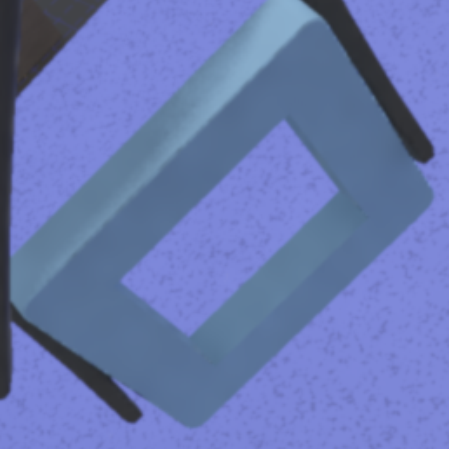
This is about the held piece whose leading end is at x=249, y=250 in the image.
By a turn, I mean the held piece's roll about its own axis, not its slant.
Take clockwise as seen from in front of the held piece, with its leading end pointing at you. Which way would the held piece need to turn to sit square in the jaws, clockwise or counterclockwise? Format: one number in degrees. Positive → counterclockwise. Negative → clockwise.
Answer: -4
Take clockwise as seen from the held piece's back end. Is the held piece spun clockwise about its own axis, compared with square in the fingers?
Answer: Yes
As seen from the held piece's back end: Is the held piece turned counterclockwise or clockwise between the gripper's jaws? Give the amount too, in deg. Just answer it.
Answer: 4° clockwise
